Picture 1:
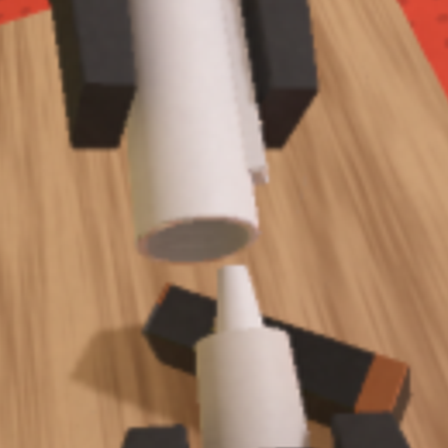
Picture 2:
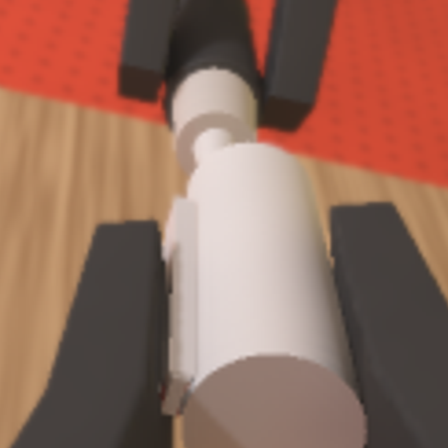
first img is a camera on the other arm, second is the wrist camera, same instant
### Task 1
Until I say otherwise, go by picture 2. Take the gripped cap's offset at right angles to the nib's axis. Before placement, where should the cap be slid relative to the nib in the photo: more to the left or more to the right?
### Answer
It should be slid more to the left.
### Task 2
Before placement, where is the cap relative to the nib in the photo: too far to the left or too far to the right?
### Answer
It's too far to the right.
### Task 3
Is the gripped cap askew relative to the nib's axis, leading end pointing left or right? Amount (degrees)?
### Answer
0 degrees
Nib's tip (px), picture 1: (231, 269)
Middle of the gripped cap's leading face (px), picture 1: (197, 242)
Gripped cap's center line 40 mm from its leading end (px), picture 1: (170, 6)
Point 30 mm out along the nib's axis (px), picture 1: (206, 80)
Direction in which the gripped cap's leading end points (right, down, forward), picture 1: [0.09, 0.88, -0.46]
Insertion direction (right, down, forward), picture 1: [0.10, 0.89, -0.44]
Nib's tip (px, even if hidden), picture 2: (217, 182)
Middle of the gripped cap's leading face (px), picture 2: (250, 198)
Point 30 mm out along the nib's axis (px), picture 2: (225, 323)
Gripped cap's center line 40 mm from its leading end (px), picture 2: (272, 429)
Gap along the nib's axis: 4.2 mm
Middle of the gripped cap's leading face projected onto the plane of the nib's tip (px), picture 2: (248, 182)
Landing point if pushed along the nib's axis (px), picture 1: (201, 271)
